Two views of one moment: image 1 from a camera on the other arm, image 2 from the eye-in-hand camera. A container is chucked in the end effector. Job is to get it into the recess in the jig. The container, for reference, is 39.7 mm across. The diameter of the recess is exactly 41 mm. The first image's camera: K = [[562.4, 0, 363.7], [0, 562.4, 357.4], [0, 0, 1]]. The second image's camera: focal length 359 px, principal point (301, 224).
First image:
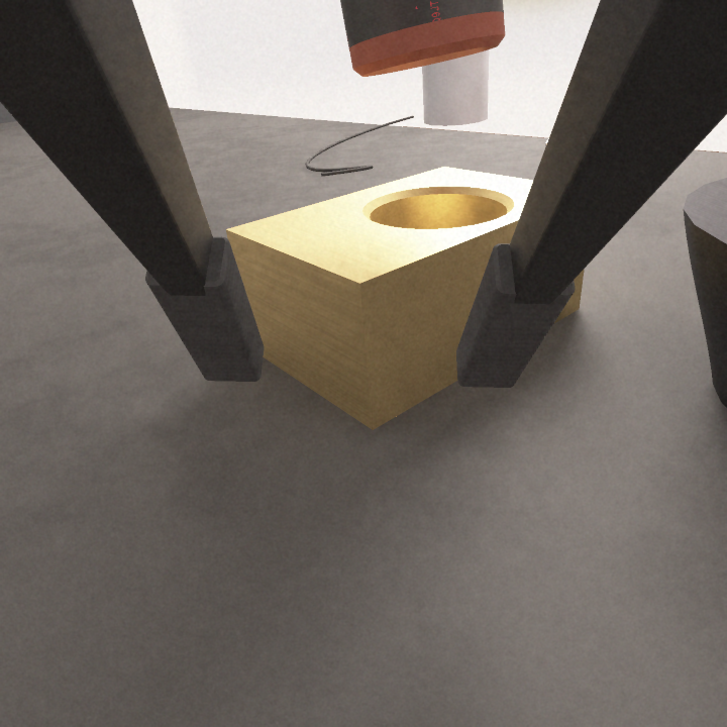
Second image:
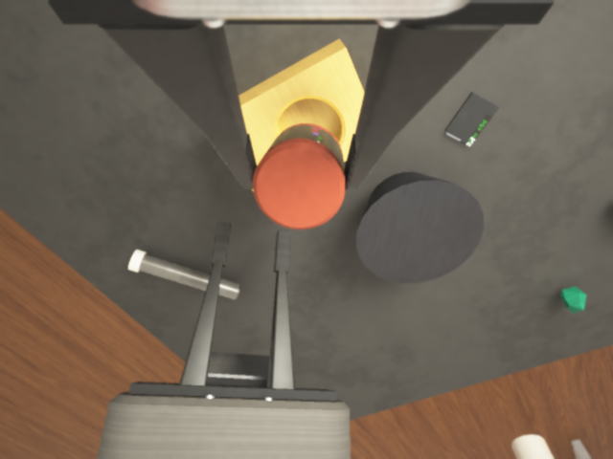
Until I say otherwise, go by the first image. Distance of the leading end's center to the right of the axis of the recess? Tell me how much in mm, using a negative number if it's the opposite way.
-1.8

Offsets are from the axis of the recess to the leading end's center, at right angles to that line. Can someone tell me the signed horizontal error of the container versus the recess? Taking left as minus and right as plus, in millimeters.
-1.8 mm

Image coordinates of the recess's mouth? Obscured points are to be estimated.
(437, 205)

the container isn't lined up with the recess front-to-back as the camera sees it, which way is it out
forward, toward the camera

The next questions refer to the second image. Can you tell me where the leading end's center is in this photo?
(306, 160)

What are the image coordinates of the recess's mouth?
(309, 132)

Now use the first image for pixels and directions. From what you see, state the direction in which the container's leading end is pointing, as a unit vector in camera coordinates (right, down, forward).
[0.19, 0.90, 0.40]

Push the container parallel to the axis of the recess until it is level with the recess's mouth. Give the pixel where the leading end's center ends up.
(431, 207)

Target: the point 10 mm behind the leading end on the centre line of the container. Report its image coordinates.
(422, 18)

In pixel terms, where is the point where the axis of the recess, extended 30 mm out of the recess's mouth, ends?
(435, 95)

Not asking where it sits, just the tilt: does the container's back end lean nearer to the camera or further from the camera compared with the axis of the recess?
further

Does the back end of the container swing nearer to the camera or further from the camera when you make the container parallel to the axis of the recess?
nearer

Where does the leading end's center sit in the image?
(428, 61)

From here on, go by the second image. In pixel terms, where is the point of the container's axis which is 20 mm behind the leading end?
(303, 171)

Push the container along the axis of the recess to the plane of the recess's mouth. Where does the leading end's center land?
(305, 135)

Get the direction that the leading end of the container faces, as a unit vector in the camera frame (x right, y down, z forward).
[0.09, -0.44, 0.90]

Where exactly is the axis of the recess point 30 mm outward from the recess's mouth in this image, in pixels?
(310, 151)

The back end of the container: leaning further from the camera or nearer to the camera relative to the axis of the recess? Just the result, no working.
nearer
